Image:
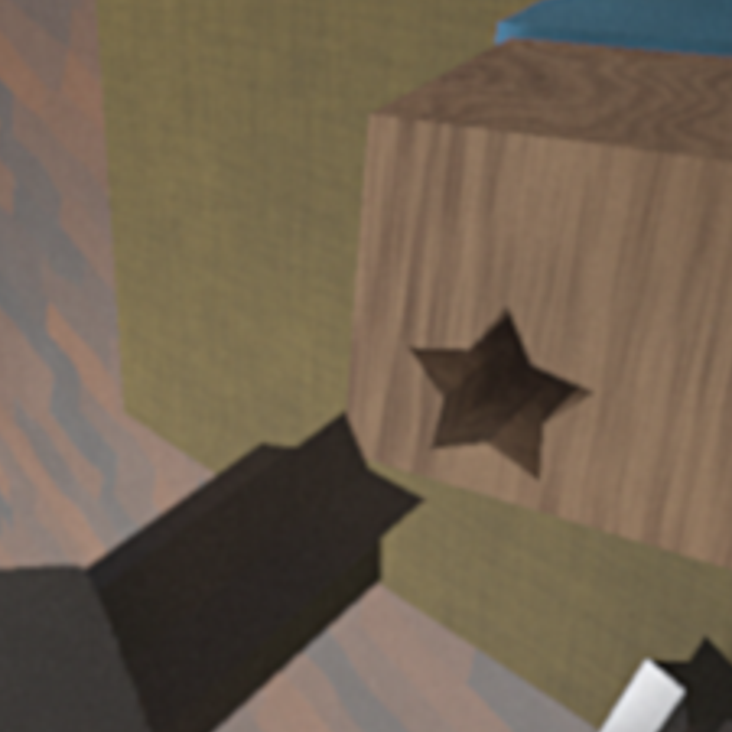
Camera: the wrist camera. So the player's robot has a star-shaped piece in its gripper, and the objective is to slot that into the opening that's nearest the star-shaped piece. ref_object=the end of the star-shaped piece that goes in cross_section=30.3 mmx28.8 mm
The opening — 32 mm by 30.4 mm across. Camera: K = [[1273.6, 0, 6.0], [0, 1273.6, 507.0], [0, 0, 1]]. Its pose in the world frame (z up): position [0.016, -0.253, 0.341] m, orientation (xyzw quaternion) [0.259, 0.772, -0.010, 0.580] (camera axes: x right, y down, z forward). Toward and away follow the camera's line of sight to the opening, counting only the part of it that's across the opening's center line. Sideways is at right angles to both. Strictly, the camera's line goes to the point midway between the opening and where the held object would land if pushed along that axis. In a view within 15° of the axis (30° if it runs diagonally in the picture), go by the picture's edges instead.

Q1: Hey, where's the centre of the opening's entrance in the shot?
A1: [494, 396]
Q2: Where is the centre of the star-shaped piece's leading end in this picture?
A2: [338, 495]
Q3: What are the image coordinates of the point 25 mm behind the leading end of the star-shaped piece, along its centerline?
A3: [251, 565]
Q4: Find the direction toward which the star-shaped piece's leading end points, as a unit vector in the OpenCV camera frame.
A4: [0.68, -0.43, 0.59]
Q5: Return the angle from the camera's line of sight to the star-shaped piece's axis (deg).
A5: 42
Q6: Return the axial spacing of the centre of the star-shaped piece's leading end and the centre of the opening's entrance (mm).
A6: 30
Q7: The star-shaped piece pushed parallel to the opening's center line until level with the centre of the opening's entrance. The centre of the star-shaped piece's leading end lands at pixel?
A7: [418, 422]
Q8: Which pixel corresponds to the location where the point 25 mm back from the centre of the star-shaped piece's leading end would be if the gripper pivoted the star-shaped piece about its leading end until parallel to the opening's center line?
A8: [258, 567]
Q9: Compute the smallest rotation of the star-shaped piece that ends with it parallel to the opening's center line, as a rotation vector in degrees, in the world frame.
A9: [-2, -2, 0]
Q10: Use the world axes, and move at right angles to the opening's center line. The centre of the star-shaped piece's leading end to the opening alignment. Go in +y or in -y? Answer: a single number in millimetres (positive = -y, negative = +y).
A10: -4
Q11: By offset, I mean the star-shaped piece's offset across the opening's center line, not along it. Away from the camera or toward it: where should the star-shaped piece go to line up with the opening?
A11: Toward it
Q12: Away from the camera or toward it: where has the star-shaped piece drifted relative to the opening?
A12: Away from it
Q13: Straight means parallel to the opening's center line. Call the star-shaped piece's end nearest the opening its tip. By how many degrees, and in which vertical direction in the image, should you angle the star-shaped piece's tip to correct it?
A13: 2° up
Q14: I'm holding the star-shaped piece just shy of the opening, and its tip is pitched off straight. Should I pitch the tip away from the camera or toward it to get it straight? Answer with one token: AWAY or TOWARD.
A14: AWAY
